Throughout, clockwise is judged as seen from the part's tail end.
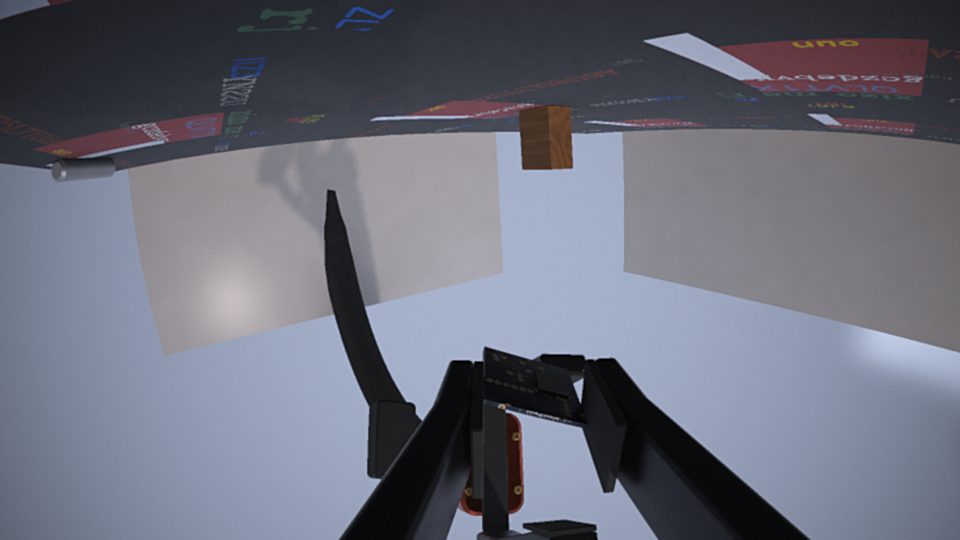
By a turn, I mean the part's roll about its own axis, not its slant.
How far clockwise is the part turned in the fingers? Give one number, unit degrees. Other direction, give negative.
18
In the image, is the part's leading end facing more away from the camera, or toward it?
away
